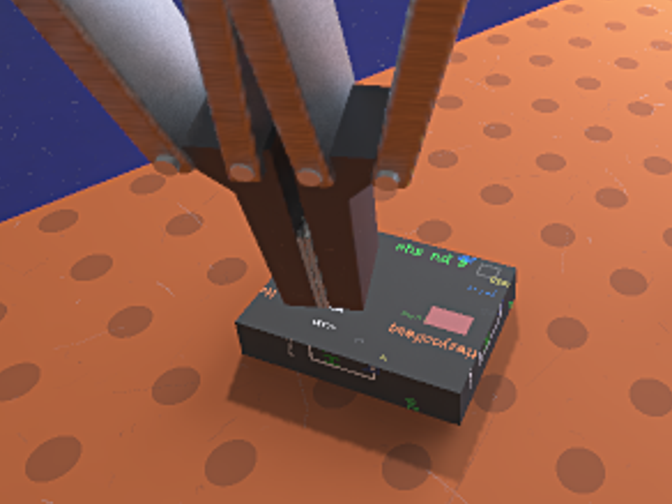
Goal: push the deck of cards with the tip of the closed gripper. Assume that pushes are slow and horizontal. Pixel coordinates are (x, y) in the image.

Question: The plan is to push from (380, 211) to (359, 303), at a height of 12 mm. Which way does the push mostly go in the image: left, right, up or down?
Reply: down

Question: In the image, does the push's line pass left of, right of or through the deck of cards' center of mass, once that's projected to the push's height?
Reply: Left of it

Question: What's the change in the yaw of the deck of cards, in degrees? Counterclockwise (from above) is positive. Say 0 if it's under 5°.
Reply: 25
